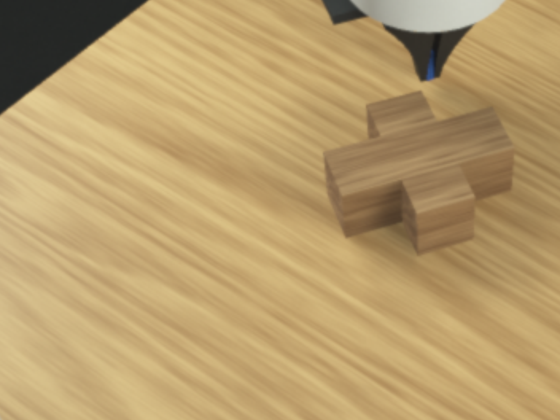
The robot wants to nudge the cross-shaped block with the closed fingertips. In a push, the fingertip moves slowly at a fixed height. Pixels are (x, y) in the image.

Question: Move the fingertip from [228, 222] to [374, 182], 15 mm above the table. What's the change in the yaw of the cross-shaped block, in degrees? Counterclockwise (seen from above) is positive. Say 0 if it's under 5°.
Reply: 0
